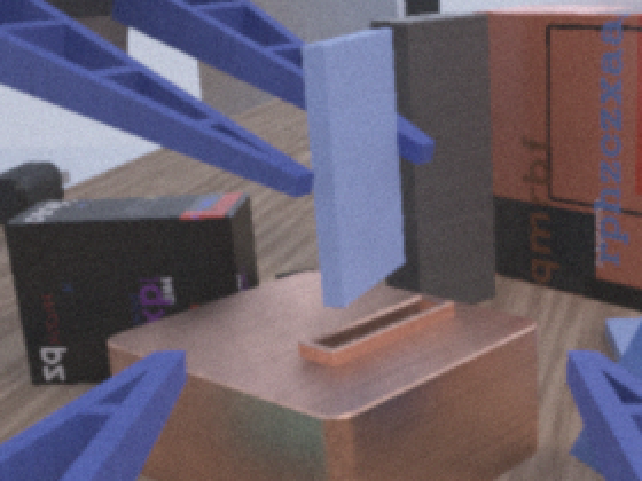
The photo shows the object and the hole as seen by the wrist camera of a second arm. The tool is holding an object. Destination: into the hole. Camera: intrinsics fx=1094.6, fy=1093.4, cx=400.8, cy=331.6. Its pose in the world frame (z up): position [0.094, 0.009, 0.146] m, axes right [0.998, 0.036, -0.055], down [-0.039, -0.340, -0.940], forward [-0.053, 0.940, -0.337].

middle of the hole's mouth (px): (379, 320)
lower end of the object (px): (366, 284)
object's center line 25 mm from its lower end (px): (358, 176)
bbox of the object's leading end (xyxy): [323, 262, 404, 308]
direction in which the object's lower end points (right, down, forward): [0.05, 0.94, 0.34]
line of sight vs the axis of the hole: 71°
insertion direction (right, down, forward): [0.05, 0.94, 0.34]
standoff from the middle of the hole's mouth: 8.2 mm
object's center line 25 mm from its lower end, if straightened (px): (358, 176)
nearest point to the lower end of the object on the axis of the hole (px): (376, 286)
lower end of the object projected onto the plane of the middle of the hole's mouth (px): (368, 317)
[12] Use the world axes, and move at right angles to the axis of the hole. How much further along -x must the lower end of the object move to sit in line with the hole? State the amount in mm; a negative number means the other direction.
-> -2.6
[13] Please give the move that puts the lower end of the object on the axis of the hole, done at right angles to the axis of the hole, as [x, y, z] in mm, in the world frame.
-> [2.6, -2.2, 0.0]
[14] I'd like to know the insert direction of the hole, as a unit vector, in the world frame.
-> [0.00, 0.00, -1.00]
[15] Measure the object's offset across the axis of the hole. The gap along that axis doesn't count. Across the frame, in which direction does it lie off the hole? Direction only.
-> left
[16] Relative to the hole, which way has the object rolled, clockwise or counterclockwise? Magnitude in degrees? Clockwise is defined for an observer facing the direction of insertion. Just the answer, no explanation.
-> 20° counterclockwise
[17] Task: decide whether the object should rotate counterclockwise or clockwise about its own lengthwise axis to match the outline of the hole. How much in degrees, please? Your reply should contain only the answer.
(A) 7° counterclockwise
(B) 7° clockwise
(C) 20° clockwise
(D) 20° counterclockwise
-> C
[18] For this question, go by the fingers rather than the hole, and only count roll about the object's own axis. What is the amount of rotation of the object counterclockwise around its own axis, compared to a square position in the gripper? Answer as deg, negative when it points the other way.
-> 20
